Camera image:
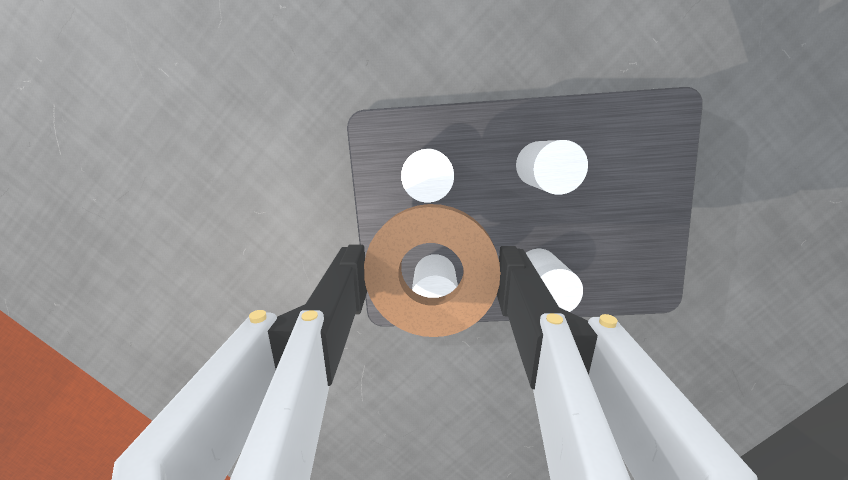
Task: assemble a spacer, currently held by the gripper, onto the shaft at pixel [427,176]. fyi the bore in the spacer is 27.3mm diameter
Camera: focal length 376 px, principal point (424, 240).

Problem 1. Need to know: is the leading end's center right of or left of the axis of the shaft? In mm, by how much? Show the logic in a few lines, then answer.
Leading end at (432, 268), shaft at (427, 176)
Gap along the axis ≈ 22.2 mm
Pushed straight on, it lands at (432, 254)
Its miss has a component of 5.2 px right
Scale that way ≈ 2.08 px/mm
Offset = 5.2 / 2.08 = 2.5 mm
Final answer: 2.5 mm right
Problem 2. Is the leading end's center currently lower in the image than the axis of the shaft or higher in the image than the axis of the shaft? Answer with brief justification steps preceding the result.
Leading end at (432, 268), shaft at (427, 176)
Gap along the axis ≈ 22.2 mm
Pushed straight on, it lands at (432, 254)
Its miss has a component of 78.0 px down in the image
Scale that way ≈ 2.05 px/mm
Offset = 78.0 / 2.05 = 38.0 mm
Final answer: Lower
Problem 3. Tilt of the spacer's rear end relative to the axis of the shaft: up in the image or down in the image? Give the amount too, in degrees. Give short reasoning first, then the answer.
Leading end at (432, 268)
10 mm back along its center line: (430, 276)
If it were straight, that would be at (432, 276)
The difference has a component of 0.0 px up in the image
At about 2.32 px/mm, that's 0.0 / 2.32 = 0.0 mm
Its rear end leans asin(0.0 / 10) = 0° that way
Final answer: 0°
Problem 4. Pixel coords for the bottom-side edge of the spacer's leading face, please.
(431, 327)
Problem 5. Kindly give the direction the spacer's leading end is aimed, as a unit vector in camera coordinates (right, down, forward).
[0.08, -0.24, 0.97]
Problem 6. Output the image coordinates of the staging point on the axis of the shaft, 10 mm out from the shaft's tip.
(427, 177)
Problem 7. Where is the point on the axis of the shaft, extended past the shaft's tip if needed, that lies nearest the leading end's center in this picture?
(426, 180)
